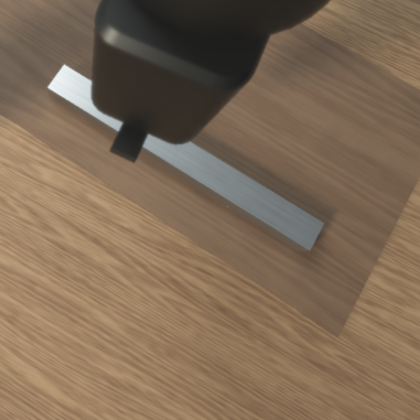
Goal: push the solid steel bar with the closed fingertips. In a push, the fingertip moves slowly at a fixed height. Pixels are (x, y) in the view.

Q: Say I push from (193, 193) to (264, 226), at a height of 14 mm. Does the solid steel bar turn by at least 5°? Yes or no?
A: No
